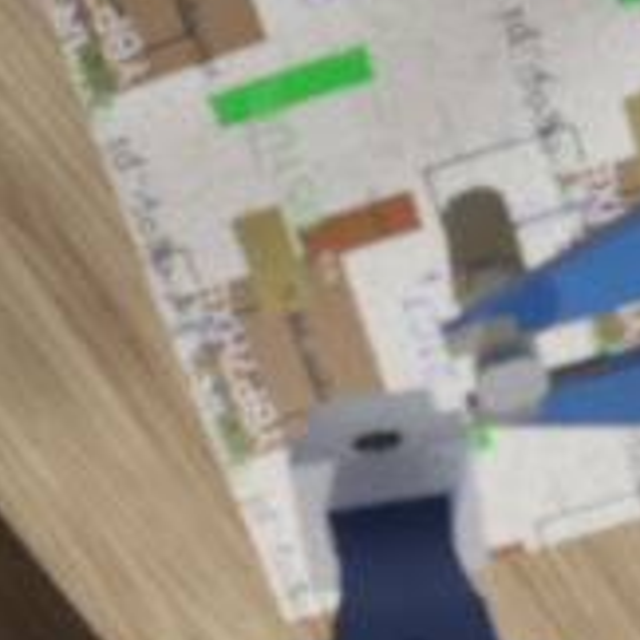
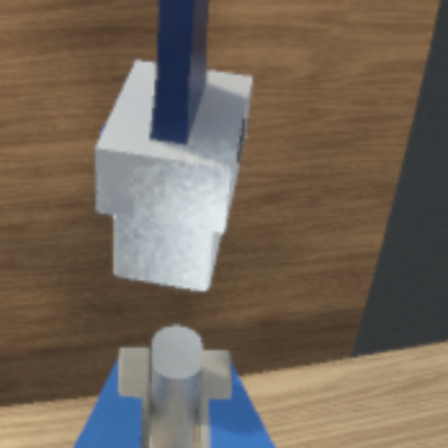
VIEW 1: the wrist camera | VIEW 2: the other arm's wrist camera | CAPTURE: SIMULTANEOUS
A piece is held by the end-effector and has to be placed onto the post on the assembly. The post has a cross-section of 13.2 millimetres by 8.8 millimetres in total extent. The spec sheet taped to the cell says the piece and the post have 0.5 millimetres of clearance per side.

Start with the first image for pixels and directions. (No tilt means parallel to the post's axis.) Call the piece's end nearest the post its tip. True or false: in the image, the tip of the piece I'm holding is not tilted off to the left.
False
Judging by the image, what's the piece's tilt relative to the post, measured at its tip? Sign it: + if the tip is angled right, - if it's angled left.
-5°
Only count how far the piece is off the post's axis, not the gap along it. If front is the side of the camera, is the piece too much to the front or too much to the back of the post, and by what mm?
Too much to the back, 7.4 mm.
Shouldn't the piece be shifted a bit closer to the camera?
Yes
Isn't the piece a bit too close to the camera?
No
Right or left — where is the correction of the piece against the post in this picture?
Right
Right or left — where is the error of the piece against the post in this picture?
Left
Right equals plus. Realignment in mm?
24.6 mm
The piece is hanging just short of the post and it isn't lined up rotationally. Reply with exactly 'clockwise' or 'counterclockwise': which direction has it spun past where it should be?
clockwise
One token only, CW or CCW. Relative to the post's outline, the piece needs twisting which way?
CCW
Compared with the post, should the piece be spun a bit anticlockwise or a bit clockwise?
anticlockwise
